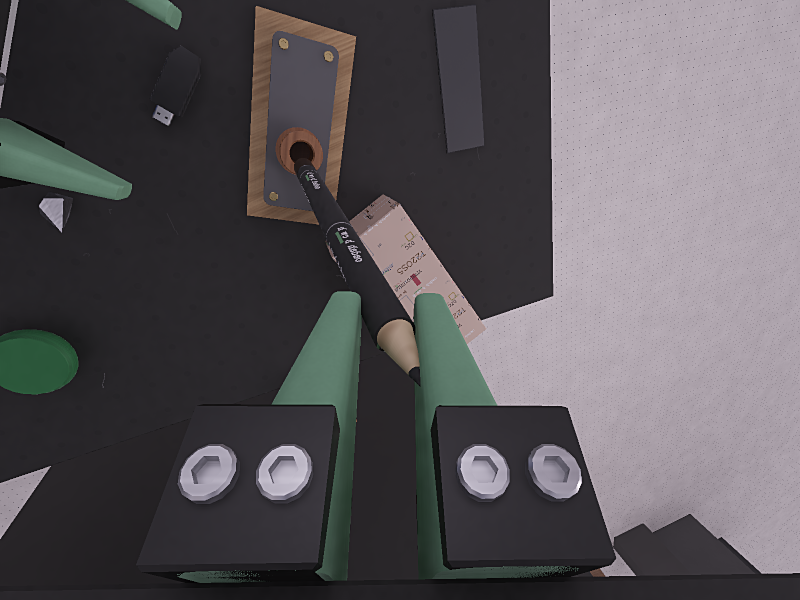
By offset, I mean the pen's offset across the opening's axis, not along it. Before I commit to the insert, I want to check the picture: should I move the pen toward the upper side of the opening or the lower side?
Move it toward the upper side in the picture.
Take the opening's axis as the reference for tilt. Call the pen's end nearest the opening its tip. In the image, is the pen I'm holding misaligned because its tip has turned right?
No
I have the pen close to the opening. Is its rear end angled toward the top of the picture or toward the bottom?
Bottom
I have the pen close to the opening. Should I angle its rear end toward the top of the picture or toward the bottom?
Top
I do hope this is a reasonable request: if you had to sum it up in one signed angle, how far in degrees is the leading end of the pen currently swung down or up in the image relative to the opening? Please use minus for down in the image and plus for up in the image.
+10°
